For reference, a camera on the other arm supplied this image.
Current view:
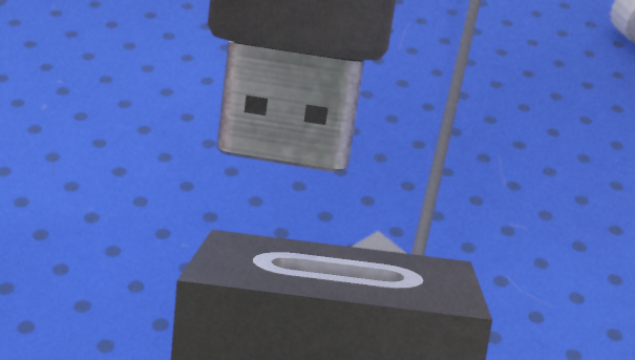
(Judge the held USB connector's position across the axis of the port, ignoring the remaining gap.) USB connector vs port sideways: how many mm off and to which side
4.3 mm, left
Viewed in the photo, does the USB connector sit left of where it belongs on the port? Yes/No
Yes
